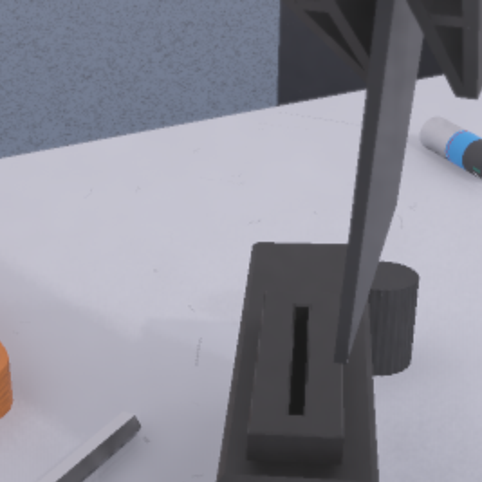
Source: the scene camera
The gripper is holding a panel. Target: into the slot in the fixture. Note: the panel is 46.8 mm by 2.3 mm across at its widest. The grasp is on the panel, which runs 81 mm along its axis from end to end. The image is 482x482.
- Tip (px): (367, 279)
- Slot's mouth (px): (299, 354)
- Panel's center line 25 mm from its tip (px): (382, 169)
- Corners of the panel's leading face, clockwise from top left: (385, 203), (396, 205), (346, 365), (333, 362)
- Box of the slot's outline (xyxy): [288, 304, 308, 414]
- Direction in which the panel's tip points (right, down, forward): [0.04, 0.66, 0.75]
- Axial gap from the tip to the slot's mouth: 18.8 mm
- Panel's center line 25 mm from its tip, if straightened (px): (377, 148)
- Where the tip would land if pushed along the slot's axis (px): (360, 367)

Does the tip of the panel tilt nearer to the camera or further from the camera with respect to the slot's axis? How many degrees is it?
18° further

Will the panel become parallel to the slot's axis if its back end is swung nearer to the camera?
No

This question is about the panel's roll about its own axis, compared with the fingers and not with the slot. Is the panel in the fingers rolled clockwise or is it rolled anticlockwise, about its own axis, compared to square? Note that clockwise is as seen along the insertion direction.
Anticlockwise

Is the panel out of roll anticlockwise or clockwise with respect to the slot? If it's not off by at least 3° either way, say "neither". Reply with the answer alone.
Clockwise

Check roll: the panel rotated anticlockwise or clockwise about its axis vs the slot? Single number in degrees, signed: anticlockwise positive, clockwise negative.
-12

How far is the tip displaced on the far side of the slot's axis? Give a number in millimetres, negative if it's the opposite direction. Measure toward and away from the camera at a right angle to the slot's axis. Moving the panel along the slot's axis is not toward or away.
-4.2

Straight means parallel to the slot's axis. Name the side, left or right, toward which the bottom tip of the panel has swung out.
left

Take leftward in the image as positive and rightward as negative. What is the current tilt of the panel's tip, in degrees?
2°
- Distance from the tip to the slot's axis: 12.8 mm
